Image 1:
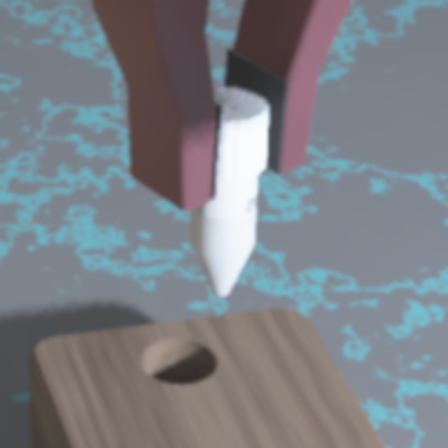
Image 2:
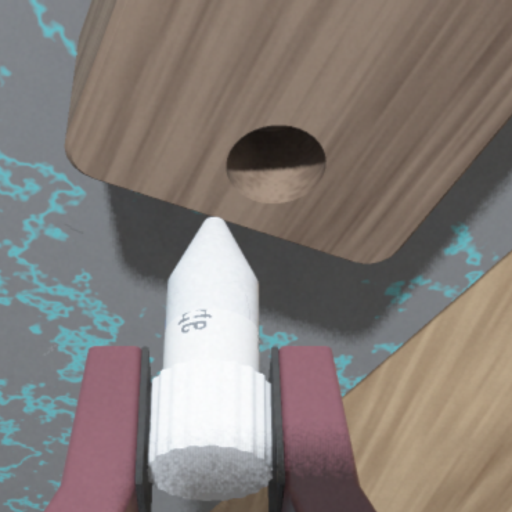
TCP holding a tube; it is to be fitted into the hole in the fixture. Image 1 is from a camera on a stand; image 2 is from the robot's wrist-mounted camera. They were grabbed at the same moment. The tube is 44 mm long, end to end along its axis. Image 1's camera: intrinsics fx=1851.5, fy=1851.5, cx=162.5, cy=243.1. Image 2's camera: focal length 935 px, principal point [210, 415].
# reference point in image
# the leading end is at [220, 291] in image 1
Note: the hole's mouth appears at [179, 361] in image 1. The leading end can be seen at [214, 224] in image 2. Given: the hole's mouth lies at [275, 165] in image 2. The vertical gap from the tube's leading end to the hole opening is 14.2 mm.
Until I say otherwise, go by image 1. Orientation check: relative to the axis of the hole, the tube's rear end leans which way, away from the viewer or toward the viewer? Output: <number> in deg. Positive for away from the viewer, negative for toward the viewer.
4
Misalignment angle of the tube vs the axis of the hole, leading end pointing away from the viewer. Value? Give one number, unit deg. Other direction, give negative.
-4
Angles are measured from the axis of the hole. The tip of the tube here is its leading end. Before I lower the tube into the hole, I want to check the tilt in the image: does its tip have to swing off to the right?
No
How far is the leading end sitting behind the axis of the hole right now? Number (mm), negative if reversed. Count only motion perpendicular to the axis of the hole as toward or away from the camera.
6.7
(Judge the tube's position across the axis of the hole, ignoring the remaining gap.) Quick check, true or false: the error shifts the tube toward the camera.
False
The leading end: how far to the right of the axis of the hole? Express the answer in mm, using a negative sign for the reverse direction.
7.8
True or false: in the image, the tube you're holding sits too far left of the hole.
False
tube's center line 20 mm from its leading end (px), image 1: [222, 209]
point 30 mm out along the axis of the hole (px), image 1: [186, 244]
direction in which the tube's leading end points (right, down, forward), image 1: [-0.01, 0.88, 0.48]
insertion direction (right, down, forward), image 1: [-0.05, 0.84, 0.54]
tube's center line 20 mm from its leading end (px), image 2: [212, 329]
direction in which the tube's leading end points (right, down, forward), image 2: [0.02, -0.87, 0.49]
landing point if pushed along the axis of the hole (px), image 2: [214, 163]
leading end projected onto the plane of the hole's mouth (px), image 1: [216, 345]
